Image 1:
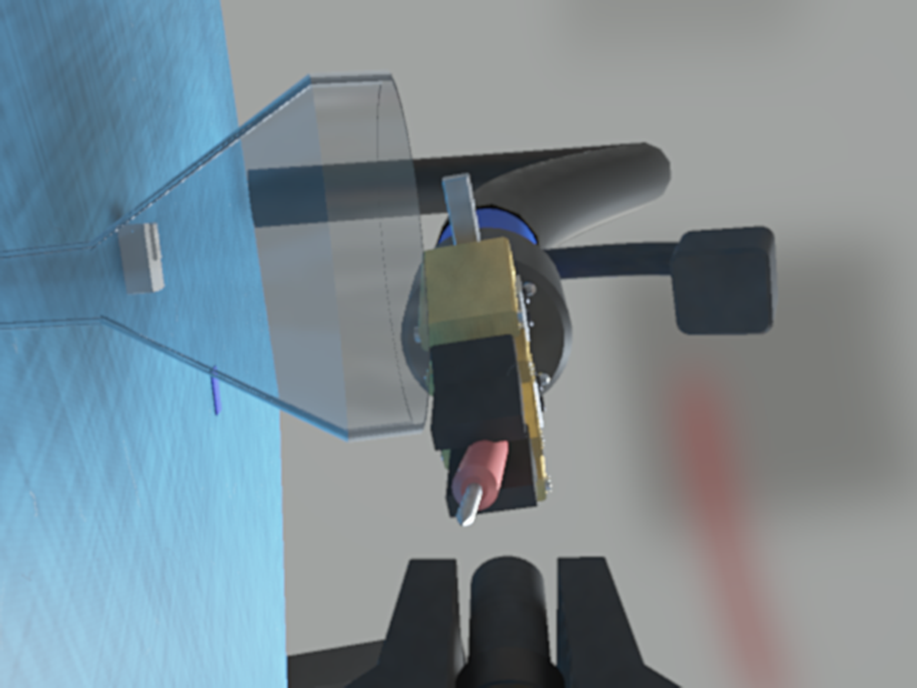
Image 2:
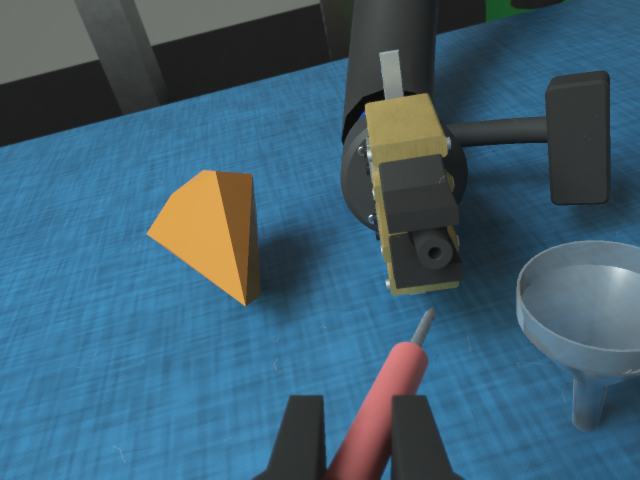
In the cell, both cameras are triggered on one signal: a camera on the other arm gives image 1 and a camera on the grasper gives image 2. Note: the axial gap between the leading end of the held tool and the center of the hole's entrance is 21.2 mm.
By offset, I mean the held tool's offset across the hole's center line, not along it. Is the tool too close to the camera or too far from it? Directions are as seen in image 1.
Too far
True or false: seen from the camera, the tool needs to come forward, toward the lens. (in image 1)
True
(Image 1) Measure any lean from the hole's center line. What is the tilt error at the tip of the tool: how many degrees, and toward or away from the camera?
20° toward the camera
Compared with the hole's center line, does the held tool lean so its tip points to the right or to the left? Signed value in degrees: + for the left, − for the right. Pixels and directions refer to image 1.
4
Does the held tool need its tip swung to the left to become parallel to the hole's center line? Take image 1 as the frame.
no
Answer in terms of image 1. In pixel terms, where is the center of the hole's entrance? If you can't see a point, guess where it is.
(507, 585)
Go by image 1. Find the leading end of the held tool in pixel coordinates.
(462, 524)
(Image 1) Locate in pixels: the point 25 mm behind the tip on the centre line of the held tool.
(473, 491)
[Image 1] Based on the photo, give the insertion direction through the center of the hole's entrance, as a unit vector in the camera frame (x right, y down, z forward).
[-0.04, 0.40, -0.92]
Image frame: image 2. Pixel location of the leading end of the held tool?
(433, 307)
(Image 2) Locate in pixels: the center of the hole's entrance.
(435, 253)
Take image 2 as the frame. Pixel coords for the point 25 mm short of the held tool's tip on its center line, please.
(412, 352)
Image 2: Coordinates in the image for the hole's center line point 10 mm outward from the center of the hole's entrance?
(439, 266)
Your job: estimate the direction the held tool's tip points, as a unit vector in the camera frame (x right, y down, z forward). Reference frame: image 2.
[0.39, -0.36, 0.85]
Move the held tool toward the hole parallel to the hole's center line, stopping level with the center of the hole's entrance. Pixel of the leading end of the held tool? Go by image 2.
(424, 276)
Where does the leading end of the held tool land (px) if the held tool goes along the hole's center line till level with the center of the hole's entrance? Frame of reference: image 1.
(457, 608)
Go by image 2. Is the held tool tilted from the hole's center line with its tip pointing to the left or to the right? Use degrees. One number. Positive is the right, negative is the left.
19
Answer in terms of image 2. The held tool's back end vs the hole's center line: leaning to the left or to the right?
left
